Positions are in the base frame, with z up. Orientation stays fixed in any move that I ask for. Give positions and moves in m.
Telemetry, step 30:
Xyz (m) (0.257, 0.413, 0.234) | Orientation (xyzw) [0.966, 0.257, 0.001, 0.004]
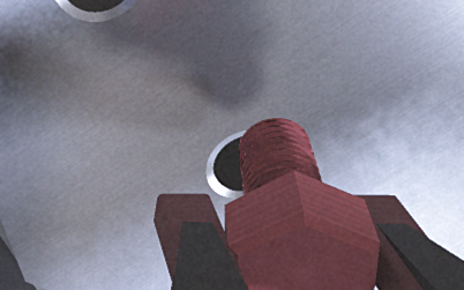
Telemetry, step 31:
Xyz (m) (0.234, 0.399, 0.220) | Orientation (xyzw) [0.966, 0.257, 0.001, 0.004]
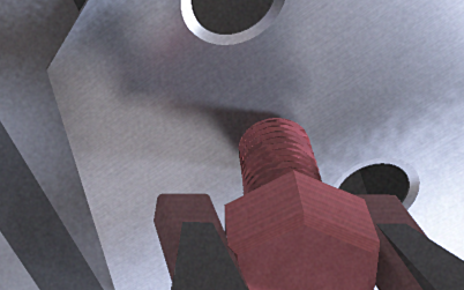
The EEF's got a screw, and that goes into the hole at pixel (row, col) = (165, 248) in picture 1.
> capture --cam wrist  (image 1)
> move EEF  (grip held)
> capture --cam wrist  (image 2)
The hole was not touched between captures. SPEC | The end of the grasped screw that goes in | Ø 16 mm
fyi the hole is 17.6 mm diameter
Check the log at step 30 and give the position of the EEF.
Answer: (0.257, 0.413, 0.234)

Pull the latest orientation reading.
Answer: [0.966, 0.257, 0.001, 0.004]

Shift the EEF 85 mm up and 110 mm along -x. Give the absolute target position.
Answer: (0.124, 0.399, 0.305)
